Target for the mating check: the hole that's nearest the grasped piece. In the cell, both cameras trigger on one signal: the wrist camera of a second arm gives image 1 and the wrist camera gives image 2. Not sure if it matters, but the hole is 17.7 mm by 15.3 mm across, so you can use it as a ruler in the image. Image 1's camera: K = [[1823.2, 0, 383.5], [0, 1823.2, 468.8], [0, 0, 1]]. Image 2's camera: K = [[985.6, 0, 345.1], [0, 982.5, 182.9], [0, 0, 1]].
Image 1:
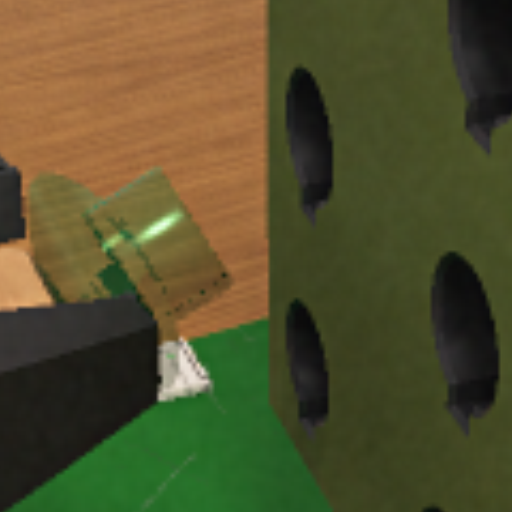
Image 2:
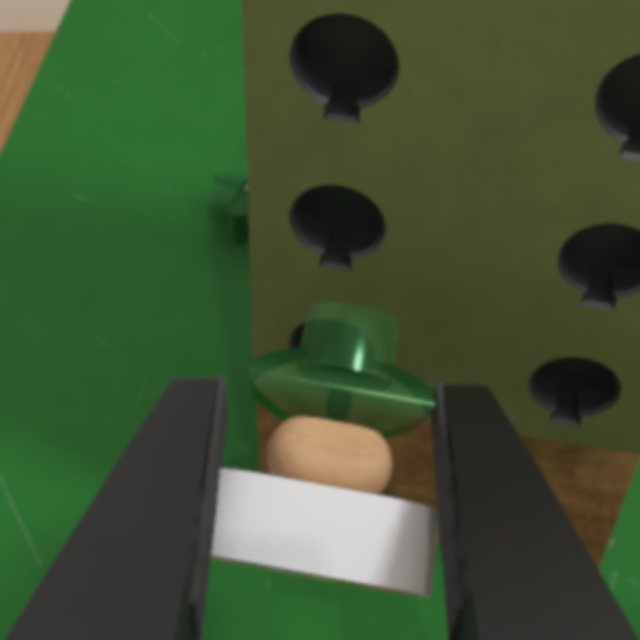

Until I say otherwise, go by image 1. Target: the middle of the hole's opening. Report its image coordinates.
[309, 138]
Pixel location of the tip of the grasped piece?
[194, 220]
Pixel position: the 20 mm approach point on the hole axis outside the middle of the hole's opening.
[145, 161]
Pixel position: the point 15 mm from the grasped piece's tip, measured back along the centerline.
[85, 290]
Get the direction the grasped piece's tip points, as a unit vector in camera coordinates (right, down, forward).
[0.84, -0.54, 0.01]
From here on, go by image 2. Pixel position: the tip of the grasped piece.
[353, 316]
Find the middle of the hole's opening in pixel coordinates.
[337, 223]
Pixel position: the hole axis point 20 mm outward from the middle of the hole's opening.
[314, 305]
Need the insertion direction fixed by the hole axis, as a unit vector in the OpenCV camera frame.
[0.17, -0.61, 0.77]
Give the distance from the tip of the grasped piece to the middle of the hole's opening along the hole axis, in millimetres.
16.1 mm
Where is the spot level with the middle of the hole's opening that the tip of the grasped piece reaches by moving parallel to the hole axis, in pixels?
[369, 251]
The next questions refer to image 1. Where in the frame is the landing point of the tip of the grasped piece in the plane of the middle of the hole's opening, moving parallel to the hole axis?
[325, 200]
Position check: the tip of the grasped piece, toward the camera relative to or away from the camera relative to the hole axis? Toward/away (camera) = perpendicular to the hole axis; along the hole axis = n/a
toward
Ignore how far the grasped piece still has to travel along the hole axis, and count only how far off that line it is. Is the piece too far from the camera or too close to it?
Too close to the camera, by 2.5 mm.
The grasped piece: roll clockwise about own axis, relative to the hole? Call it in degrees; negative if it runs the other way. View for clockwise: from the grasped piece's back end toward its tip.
5
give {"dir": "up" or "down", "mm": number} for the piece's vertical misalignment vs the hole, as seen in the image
{"dir": "down", "mm": 7.4}
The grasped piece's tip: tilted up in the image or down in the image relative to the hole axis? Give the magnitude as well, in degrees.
up, 24°
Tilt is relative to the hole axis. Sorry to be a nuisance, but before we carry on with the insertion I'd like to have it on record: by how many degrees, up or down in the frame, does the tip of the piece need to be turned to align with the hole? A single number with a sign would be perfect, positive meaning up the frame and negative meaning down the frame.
-24°
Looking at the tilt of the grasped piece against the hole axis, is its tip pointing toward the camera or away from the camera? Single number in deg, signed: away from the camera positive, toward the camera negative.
-14
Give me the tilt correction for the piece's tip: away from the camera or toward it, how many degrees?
Away from the camera, 14°
